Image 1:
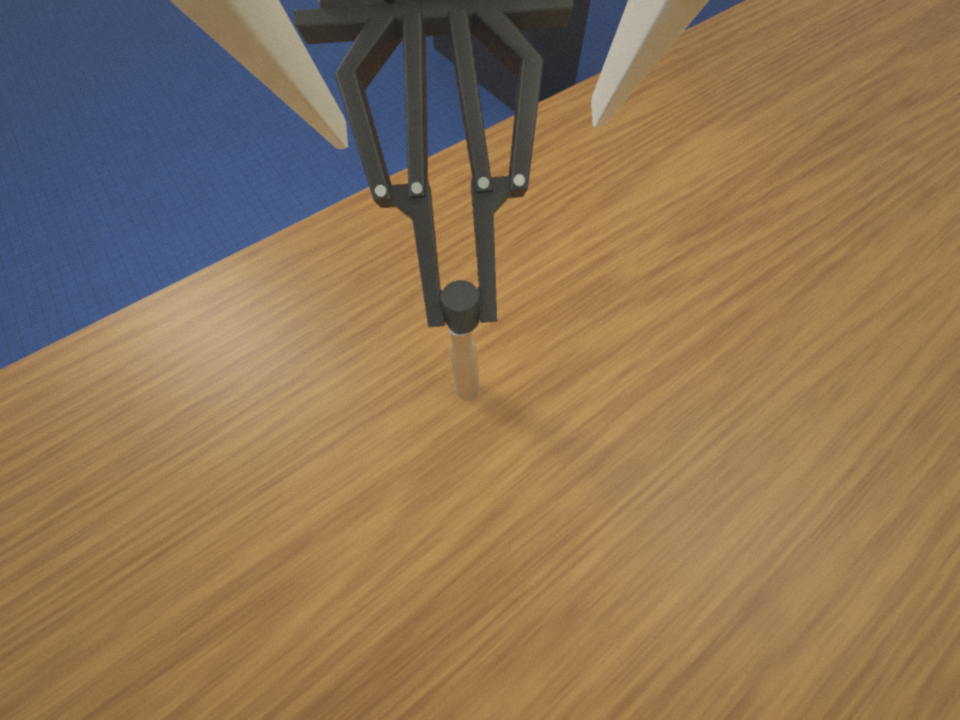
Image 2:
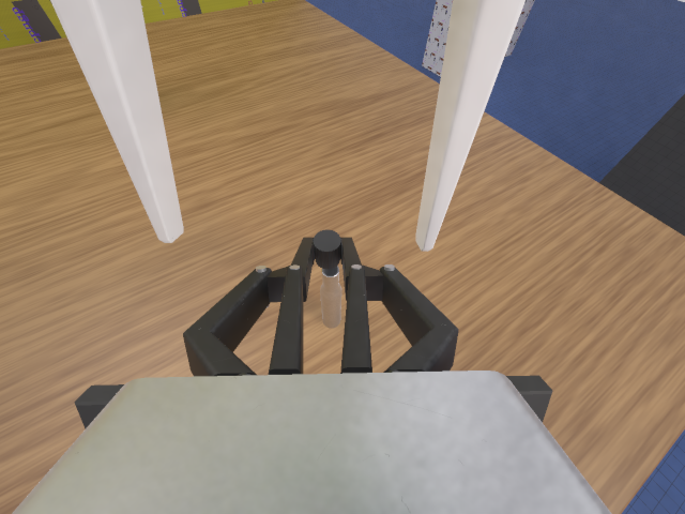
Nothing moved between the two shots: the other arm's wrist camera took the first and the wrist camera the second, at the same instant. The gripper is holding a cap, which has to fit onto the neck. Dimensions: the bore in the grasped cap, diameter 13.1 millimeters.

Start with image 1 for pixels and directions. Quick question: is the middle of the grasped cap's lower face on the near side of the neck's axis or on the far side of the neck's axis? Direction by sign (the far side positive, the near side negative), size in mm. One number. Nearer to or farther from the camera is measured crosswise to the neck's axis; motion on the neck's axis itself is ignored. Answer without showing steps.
-2
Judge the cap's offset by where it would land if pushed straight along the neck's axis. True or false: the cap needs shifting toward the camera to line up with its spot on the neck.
False
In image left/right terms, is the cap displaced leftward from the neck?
No
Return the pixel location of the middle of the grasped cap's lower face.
[462, 318]
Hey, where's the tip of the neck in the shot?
[460, 325]
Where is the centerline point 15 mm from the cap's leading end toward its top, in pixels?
[460, 301]
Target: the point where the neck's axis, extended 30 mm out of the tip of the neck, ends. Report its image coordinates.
[455, 290]
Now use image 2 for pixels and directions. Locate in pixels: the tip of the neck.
[330, 269]
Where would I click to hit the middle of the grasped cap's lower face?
[327, 258]
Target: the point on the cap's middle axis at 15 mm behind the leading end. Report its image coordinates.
[327, 244]
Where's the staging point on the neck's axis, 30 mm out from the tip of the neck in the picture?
[329, 242]
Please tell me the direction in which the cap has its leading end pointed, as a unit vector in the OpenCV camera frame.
[-0.02, 0.56, 0.83]
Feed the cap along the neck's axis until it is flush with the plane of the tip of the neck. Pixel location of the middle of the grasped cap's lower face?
[328, 266]
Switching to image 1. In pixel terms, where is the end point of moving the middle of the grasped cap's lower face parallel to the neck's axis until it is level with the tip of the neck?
[463, 329]
